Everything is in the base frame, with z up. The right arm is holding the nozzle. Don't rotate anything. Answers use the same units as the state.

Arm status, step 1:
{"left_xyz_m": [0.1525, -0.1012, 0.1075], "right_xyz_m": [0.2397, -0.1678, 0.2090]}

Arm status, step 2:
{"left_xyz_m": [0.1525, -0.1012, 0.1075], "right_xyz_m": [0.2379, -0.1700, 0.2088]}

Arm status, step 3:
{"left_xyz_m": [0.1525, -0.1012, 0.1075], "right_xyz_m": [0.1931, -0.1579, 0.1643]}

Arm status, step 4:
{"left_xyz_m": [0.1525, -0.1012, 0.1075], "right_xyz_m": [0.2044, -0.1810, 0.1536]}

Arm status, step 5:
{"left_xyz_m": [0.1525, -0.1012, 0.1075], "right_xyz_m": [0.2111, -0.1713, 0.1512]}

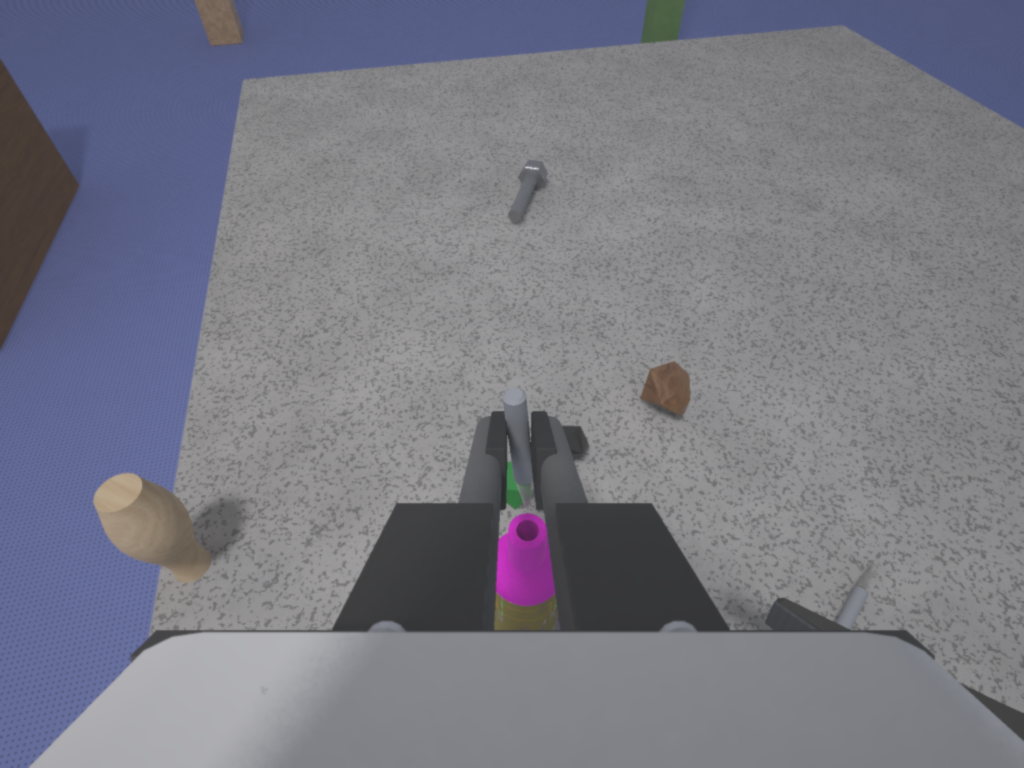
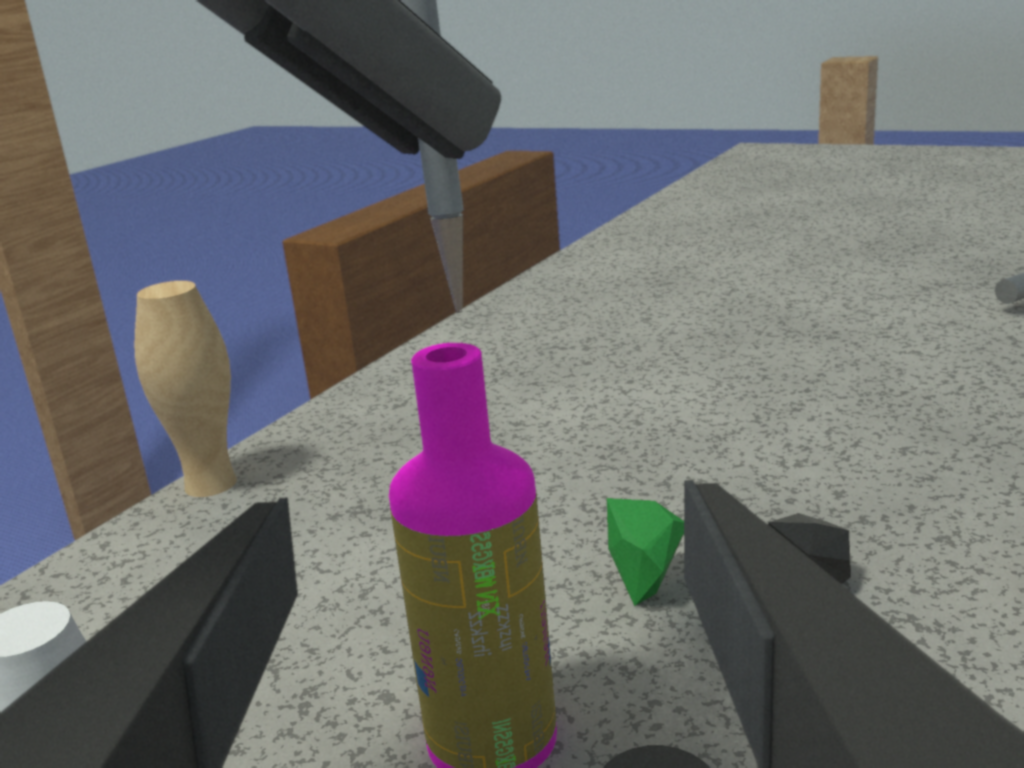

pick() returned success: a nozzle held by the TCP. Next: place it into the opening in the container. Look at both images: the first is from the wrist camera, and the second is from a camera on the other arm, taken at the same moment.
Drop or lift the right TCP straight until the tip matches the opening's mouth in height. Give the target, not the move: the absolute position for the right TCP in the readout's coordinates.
[0.2111, -0.1713, 0.1432]
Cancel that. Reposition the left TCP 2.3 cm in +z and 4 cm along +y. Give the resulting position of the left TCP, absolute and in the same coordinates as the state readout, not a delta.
[0.1525, -0.0612, 0.1305]
